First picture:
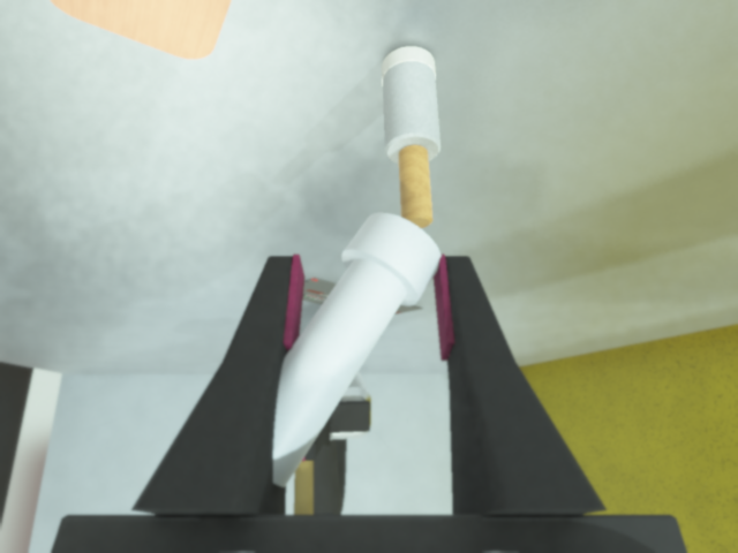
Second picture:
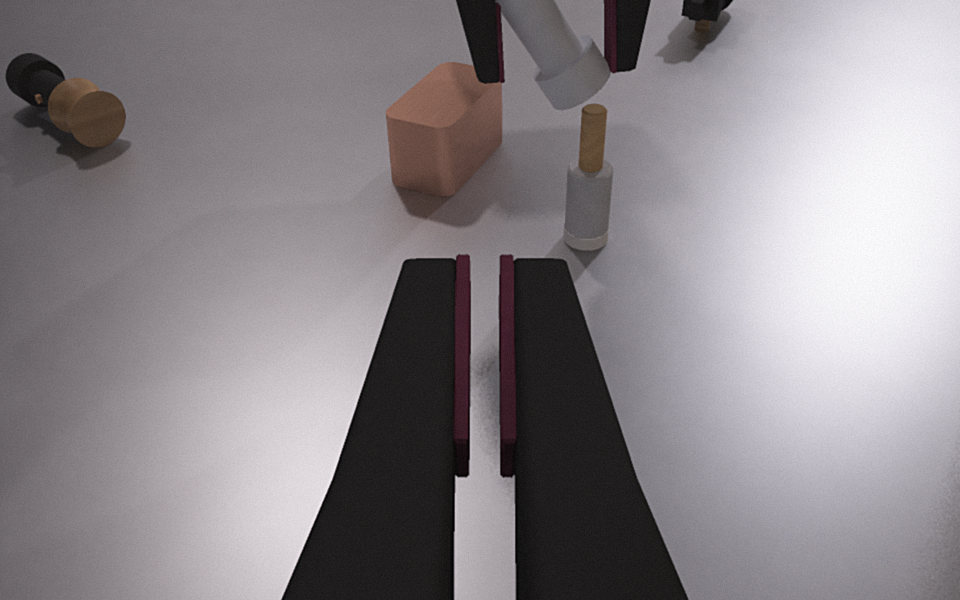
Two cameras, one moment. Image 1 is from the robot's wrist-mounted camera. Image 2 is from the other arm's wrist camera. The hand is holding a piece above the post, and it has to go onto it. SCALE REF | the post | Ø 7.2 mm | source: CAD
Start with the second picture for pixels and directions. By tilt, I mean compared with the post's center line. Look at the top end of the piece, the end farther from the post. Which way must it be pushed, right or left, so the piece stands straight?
Right
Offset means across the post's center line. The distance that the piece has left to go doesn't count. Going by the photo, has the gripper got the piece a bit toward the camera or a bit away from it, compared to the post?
A bit away from the camera, 1.4 mm.
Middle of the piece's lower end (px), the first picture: (403, 241)
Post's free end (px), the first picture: (417, 223)
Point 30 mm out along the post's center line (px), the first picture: (424, 355)
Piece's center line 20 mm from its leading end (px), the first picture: (354, 315)
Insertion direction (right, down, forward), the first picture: [-0.02, -0.95, 0.30]
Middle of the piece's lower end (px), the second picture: (581, 88)
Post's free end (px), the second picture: (594, 108)
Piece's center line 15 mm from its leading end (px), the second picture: (553, 44)
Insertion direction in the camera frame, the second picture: [0.01, 0.77, 0.63]
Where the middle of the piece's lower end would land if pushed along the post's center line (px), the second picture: (580, 105)
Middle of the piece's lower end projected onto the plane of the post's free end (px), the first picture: (402, 219)
